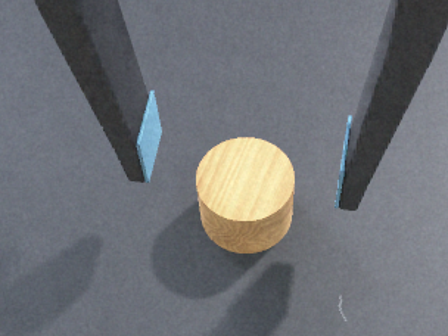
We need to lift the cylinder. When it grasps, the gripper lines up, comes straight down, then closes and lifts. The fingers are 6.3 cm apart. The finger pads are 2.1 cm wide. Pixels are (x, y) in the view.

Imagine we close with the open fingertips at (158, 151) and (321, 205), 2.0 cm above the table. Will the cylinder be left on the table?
No
